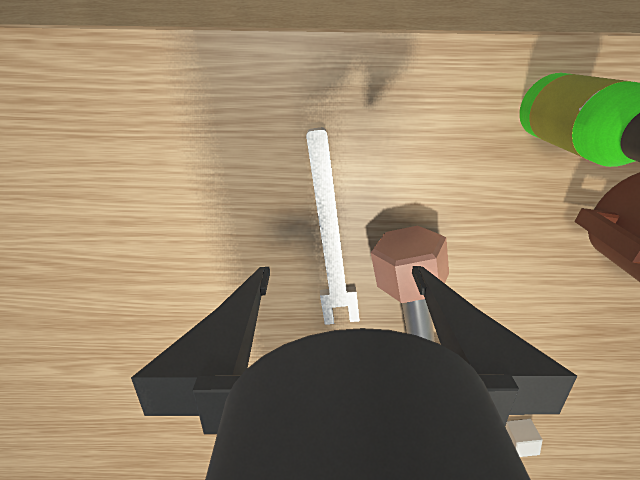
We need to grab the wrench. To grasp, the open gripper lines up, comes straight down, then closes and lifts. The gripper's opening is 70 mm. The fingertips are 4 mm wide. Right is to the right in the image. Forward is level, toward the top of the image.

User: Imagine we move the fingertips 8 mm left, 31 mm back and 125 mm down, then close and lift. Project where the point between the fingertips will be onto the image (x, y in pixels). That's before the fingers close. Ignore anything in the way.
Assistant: (323, 219)

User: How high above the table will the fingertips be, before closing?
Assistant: 6 mm

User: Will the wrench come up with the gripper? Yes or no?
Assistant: Yes
